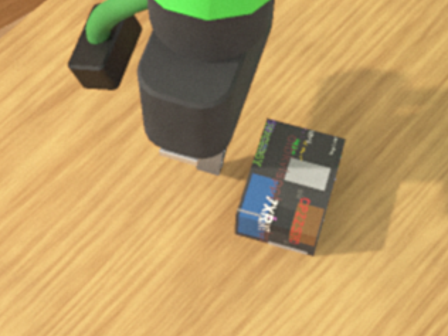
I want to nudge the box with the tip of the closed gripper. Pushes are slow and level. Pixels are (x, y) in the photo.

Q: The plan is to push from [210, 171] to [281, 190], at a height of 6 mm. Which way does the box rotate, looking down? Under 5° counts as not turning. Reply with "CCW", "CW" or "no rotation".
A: no rotation
